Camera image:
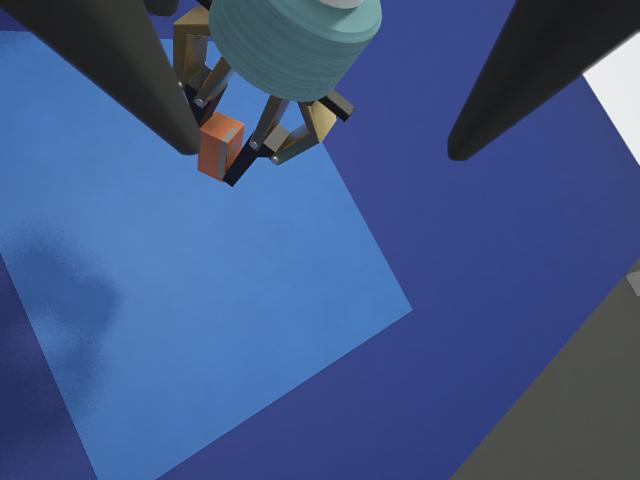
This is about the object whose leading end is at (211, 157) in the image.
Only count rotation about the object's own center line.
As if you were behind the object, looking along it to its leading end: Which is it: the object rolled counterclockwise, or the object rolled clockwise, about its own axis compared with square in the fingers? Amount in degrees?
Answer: clockwise, 19°
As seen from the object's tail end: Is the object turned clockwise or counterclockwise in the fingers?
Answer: clockwise
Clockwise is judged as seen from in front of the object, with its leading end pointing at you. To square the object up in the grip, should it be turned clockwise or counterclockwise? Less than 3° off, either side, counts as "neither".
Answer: clockwise
